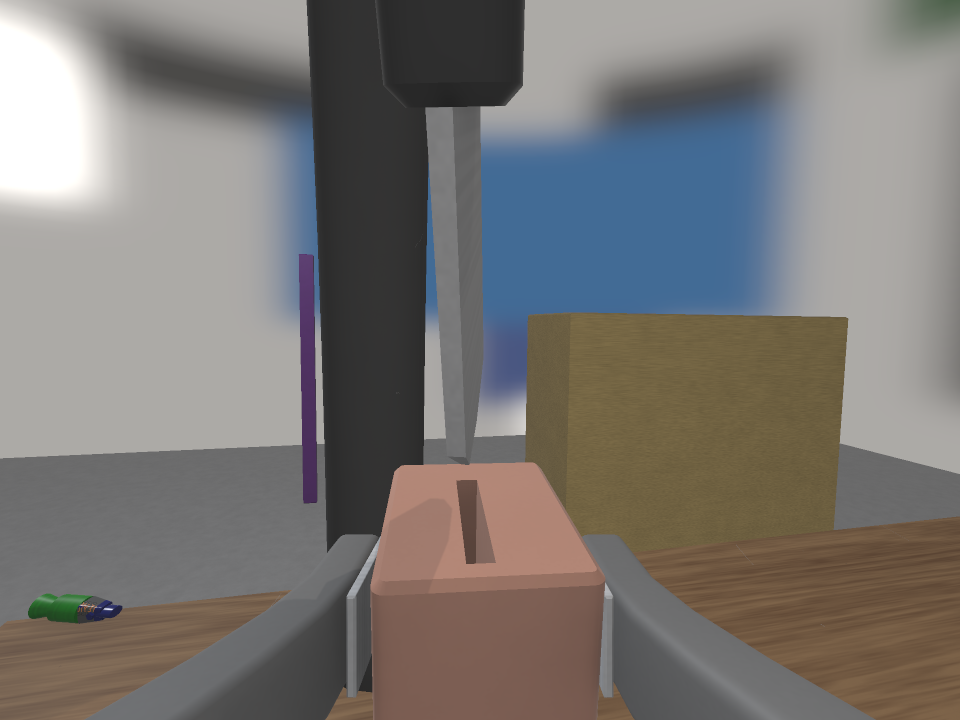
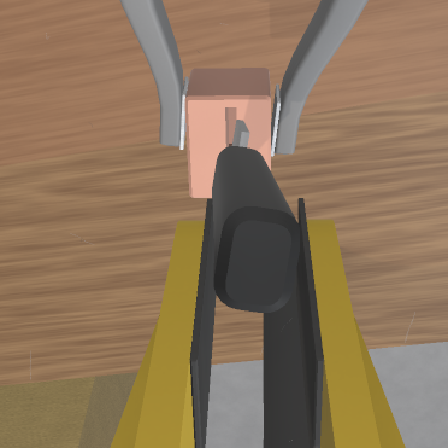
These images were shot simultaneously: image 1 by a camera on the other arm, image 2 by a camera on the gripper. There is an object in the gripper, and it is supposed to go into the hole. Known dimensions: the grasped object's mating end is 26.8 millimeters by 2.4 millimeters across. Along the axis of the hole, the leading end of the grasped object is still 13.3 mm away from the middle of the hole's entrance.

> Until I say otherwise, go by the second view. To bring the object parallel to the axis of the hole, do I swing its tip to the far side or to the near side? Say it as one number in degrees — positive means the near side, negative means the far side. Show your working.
If it were straight, the object would be seen about 28° from end-on
It's seen about 8° from end-on
Its rear end leans 28 - 8 = 20° to the near side, so its tip points to the far side
Answer: 20
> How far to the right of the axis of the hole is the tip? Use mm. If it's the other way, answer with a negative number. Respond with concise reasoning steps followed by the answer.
Tip at (232, 155), hole at (231, 142)
Gap along the axis ≈ 13.3 mm
Pushed straight in, it lands at (233, 138)
Its miss has a component of 1.7 px right
Scale that way ≈ 2.71 px/mm
Offset = 1.7 / 2.71 = 0.6 mm
Answer: 0.6
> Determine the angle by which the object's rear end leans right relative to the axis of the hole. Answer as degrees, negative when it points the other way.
2
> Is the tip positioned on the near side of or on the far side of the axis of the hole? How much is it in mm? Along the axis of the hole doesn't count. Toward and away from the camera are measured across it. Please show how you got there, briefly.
The second view: tip at (232, 155), hole at (231, 142)
The first view: tip at (469, 441), hole at (472, 514)
Let g be the gap along the axis, d the offset away from the second view's camera, and s the offset to the right in the second view
s ≈ 0.6 mm
In the second view it looks 4.3 mm out along the axis: 0.45 g + 0.89 d = 4.3
In the first view it looks 11.0 mm out along the axis: 0.89 g + 0.45 d - 0.01 s = 11.0
Solving: g = 13.3 mm, d = -1.9 mm
Answer: near side, 1.9 mm
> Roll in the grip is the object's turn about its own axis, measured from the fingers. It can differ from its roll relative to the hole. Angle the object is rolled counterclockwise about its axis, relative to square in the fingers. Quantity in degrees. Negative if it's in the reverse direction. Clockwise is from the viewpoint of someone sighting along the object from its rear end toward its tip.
-10
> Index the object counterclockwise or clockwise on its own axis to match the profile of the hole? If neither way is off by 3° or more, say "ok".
counterclockwise
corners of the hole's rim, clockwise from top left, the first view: (456, 480), (476, 479), (495, 562), (466, 564)
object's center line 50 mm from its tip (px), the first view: (457, 71)
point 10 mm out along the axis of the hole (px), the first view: (473, 456)
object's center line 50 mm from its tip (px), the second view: (238, 179)
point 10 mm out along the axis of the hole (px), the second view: (230, 155)
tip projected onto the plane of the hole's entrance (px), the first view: (468, 519)
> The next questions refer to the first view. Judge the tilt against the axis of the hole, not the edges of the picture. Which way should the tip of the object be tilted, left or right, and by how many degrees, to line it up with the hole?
Left, 2 degrees
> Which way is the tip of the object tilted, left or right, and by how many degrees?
Right, 2 degrees
